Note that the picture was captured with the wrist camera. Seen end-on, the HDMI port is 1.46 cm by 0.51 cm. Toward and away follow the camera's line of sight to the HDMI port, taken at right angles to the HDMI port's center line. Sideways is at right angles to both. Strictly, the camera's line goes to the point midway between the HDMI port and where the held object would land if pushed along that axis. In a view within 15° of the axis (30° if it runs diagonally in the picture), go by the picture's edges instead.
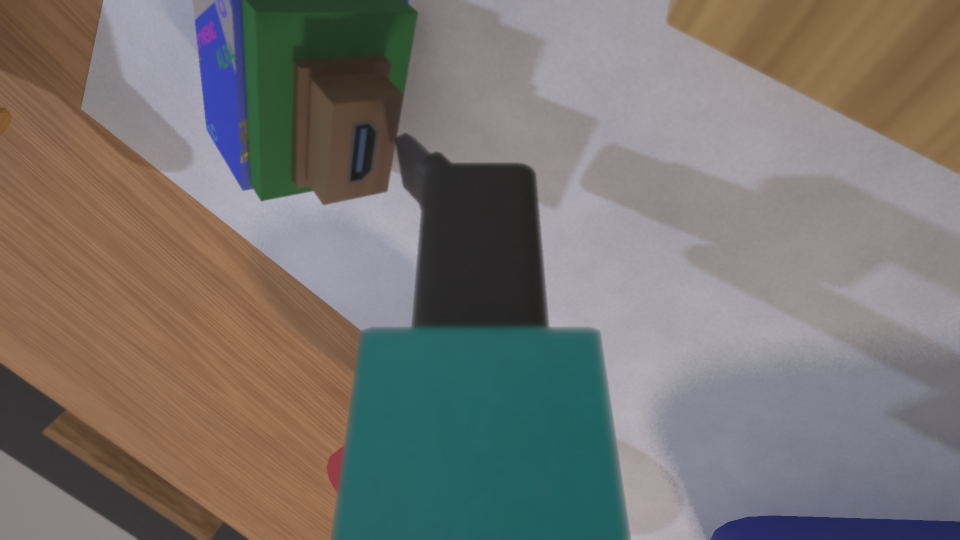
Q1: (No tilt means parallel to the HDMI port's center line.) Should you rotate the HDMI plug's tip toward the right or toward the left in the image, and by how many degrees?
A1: Toward the right, 2°
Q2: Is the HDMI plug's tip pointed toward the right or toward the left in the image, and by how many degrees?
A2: Toward the left, 2°
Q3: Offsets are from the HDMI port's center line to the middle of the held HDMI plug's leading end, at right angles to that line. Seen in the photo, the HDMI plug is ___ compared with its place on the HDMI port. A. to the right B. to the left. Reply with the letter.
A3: A
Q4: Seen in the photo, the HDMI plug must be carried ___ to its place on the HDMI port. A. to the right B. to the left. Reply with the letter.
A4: B
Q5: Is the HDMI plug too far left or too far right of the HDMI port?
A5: right
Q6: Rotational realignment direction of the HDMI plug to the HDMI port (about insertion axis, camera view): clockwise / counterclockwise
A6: clockwise
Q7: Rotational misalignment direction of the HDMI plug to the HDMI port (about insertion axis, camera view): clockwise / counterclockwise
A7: counterclockwise
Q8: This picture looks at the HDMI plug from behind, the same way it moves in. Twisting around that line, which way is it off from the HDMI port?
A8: Counterclockwise.
